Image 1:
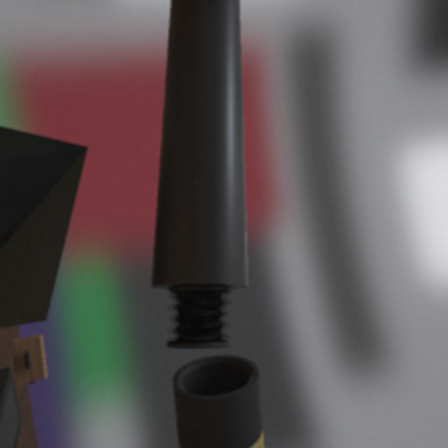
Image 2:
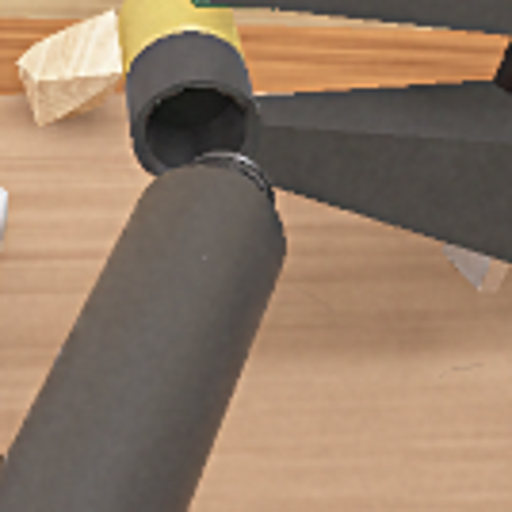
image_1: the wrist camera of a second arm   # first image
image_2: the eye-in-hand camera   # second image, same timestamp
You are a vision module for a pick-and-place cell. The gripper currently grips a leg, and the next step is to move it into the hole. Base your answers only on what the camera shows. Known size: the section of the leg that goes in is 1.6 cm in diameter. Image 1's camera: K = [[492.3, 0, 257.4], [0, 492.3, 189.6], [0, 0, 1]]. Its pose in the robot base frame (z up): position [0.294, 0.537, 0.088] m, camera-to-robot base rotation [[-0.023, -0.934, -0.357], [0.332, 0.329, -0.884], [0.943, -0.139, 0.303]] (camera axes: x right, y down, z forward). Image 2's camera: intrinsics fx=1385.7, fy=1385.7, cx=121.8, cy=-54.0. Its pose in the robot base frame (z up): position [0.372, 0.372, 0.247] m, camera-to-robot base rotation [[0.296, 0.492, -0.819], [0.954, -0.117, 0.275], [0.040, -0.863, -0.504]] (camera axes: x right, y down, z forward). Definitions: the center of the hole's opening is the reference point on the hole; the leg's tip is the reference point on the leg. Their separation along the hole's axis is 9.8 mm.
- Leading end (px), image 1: (199,347)
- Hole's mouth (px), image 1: (216,375)
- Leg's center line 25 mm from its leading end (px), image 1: (201,241)
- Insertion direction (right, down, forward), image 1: [0.06, 0.99, 0.13]
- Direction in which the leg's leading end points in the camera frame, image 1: [0.01, 0.97, -0.26]
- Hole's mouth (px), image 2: (197,135)
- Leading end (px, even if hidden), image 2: (227,194)
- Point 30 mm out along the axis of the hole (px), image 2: (221,260)
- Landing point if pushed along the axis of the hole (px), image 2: (219,156)
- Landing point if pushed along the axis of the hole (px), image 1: (202,386)
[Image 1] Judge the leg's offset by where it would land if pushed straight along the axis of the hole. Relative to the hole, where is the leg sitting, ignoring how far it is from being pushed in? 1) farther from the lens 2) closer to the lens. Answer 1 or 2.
2
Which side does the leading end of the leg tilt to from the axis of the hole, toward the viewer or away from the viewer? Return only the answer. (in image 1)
Toward
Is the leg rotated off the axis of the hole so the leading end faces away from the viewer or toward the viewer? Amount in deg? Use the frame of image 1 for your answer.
Toward, 22°
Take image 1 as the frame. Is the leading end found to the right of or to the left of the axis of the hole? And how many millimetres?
Left, 3.5 mm
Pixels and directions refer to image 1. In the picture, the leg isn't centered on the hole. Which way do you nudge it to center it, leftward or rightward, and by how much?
Rightward, 3.5 mm
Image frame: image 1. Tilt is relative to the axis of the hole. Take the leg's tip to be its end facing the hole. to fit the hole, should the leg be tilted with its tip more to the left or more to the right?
right
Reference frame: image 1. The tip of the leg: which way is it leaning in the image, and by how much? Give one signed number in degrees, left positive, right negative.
6°
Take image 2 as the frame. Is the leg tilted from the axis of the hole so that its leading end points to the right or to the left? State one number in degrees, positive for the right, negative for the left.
17
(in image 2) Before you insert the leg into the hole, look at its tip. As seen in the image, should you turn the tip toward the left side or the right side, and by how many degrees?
The left side, 17 degrees
